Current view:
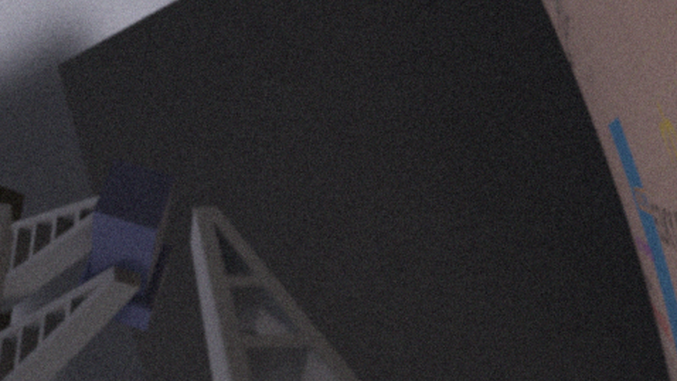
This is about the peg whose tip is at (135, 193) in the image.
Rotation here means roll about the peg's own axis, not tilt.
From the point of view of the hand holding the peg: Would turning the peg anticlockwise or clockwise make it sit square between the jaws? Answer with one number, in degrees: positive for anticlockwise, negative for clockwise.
-15
